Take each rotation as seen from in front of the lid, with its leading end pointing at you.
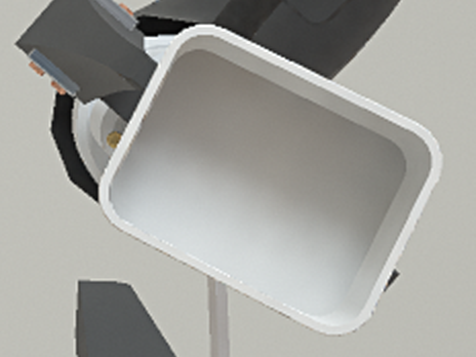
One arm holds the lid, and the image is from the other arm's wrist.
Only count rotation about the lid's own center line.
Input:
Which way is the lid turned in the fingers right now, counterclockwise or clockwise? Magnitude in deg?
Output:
Counterclockwise, 14°
